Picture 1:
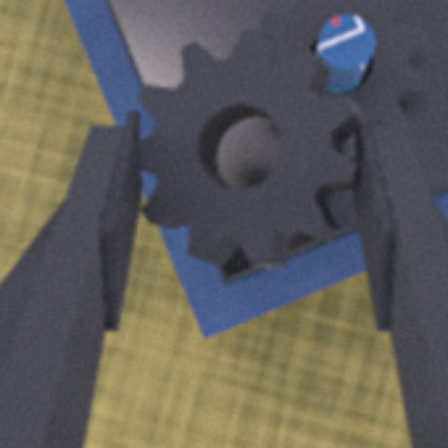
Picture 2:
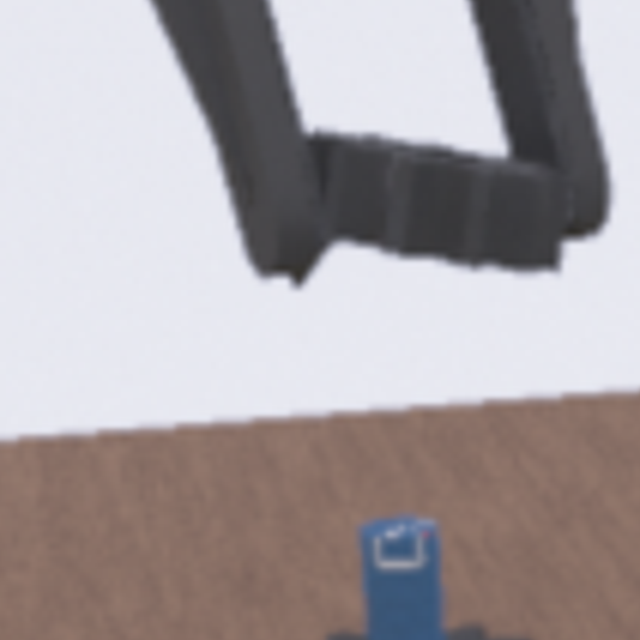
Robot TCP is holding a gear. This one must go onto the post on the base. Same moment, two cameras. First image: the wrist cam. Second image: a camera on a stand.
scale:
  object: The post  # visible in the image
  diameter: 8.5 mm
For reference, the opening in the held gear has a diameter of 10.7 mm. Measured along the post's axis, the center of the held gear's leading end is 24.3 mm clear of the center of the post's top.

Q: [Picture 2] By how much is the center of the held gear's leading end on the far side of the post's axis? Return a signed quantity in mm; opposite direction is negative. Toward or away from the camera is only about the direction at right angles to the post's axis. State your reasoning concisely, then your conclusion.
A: Picture 2: lower end at x=427, y=249, post at x=398, y=527
Picture 1: lower end at x=256, y=157, post at x=347, y=42
Let g be the gap along the axis, d the offset away from picture 2's camera, and s the offset to the right in picture 2
s ≈ 5.1 mm
In picture 2 it looks 29.7 mm out along the axis: 0.97 g + 0.25 d = 29.7
In picture 1 it looks -18.1 mm out along the axis: 0.23 g - 0.97 d + 0.04 s = -18.1
Solving: g = 24.3 mm, d = 24.6 mm
=> 24.6

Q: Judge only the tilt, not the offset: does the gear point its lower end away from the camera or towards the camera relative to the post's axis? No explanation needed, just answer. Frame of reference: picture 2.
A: towards

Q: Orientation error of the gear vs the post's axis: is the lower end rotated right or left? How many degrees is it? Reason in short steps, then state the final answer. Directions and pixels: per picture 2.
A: Lower end at x=427, y=249
10 mm back along its center line: x=440, y=155
If it were straight, that would be at x=421, y=155
The difference has a component of 18.8 px right
At about 9.2 px/mm, that's 18.8 / 9.2 = 2.0 mm
Its tail end leans asin(2.0 / 10) = 12° that way, so its lower end points left
=> left, 12°

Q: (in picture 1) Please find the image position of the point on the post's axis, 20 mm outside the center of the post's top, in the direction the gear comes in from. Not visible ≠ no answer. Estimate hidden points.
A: x=358, y=10

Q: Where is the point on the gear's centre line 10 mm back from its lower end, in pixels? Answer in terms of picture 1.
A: x=239, y=146

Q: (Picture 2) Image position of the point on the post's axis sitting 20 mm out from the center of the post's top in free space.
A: x=385, y=338

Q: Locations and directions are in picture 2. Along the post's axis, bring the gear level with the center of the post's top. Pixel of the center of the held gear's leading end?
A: x=441, y=469

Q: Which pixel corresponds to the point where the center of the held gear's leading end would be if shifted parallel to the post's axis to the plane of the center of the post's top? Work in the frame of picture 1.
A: x=255, y=177
